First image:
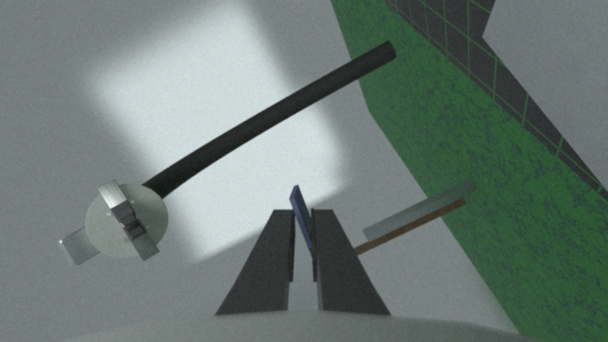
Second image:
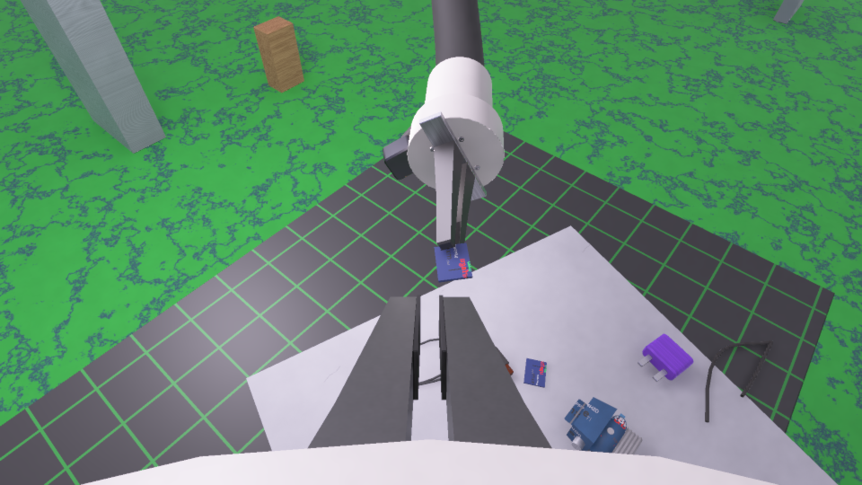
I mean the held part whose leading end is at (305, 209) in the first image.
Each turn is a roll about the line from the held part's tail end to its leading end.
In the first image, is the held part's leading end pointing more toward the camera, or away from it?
Away
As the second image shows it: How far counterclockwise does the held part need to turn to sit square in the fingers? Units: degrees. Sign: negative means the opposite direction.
21
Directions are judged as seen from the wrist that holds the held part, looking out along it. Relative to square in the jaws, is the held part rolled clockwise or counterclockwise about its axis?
Counterclockwise
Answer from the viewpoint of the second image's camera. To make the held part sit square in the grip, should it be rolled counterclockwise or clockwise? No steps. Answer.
Counterclockwise
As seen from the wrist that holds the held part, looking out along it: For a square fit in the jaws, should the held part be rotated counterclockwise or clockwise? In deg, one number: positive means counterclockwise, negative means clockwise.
-21
